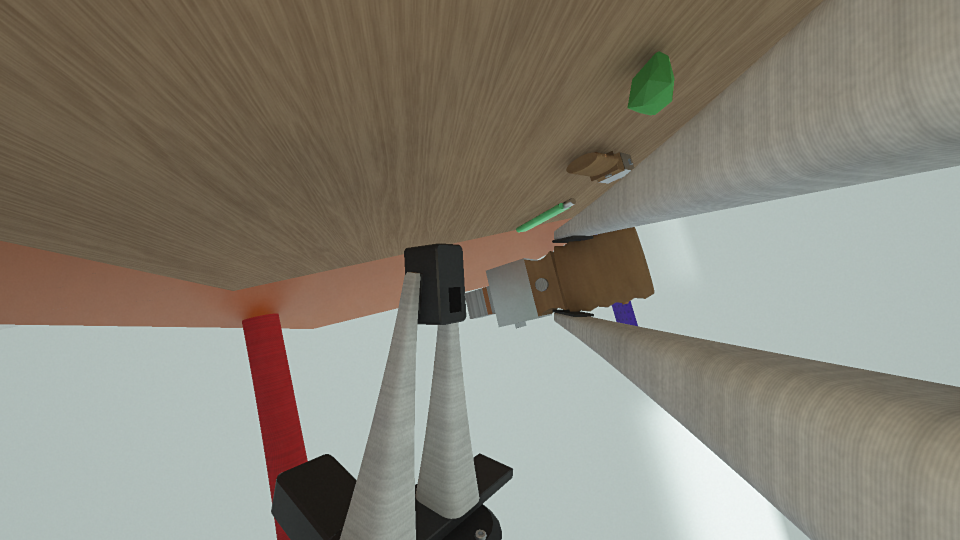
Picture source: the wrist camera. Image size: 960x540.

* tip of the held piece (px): (472, 305)
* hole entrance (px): (455, 299)
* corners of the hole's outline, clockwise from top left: (448, 287), (460, 286), (461, 311), (449, 313)
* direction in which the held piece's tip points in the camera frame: [-0.83, 0.28, 0.49]
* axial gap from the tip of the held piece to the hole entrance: 10.5 mm
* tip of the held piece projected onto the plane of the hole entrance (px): (450, 306)

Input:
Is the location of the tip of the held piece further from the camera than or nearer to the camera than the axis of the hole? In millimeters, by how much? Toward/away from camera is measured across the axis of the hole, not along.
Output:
nearer, 2.8 mm

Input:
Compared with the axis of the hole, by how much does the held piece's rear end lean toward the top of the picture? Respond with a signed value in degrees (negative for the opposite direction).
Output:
13

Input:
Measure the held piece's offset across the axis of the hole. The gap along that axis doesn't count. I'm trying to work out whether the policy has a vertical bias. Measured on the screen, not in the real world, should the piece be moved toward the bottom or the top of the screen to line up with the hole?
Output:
Top

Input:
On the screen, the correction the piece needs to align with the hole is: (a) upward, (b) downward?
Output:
(a) upward

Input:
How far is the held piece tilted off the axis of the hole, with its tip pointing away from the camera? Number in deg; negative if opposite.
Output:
-4

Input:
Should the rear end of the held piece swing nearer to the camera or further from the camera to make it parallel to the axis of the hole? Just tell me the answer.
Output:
nearer
